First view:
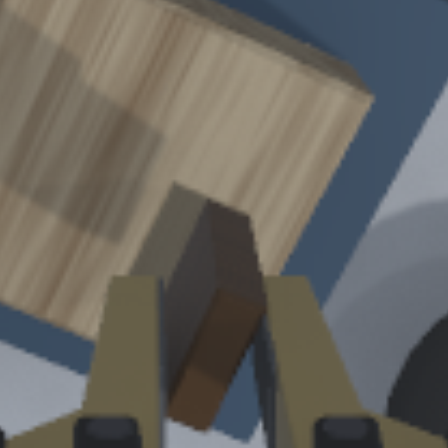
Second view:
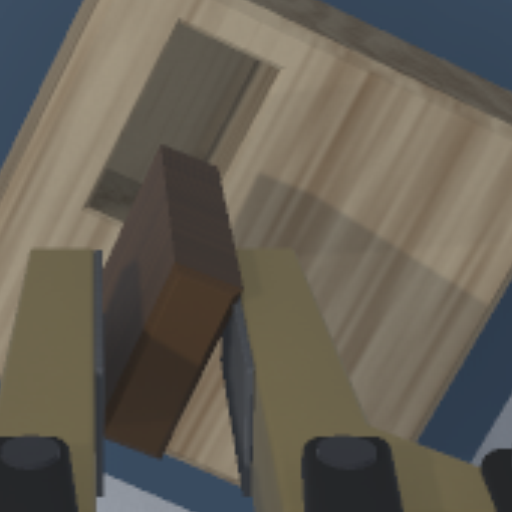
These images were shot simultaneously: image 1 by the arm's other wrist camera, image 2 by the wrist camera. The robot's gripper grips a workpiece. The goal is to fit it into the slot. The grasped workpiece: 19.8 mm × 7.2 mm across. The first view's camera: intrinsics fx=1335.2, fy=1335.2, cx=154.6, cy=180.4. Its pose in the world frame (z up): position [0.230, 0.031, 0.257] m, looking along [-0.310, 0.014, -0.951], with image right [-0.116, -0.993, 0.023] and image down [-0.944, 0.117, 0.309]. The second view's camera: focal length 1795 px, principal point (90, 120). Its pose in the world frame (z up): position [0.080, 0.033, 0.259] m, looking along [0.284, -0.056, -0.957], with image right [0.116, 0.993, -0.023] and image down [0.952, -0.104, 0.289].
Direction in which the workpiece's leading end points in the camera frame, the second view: [0.00, -0.30, 0.95]
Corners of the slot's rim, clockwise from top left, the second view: (180, 24), (280, 71), (185, 252), (87, 208)
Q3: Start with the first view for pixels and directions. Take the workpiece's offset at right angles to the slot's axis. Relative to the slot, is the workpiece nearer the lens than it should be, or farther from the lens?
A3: Nearer
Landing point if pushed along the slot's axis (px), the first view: (197, 231)
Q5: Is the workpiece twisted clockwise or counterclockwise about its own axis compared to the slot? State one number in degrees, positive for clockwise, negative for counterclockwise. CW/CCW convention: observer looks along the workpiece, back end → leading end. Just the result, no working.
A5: -2.3
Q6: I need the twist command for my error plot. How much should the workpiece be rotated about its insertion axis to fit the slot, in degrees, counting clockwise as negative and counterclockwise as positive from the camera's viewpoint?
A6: -2.3°
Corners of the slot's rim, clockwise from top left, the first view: (173, 183), (246, 216), (178, 346), (107, 316)
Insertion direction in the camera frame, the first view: [-0.02, -0.31, 0.95]
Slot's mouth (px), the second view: (183, 140)
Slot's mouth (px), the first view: (176, 267)
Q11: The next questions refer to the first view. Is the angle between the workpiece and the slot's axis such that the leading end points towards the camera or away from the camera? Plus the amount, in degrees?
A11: Away, 0.8°
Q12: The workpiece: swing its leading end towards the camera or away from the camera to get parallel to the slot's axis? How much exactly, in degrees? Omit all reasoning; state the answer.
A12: Towards, 0.8°
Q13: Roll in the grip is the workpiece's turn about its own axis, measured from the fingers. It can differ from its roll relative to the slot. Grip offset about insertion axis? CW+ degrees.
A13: +23.1°
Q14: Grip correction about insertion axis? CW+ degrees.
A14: -23.1°
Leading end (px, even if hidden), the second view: (154, 227)
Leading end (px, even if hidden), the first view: (202, 260)
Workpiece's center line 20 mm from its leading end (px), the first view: (207, 310)
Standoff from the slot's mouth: 13 mm
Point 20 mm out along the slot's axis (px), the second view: (187, 194)
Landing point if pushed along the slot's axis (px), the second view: (153, 189)
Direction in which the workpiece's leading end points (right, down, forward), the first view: [0.00, -0.30, 0.95]
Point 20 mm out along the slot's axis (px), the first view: (181, 315)
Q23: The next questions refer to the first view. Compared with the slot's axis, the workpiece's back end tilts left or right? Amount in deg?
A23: Left, 1.3°
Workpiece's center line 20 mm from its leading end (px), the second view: (160, 294)
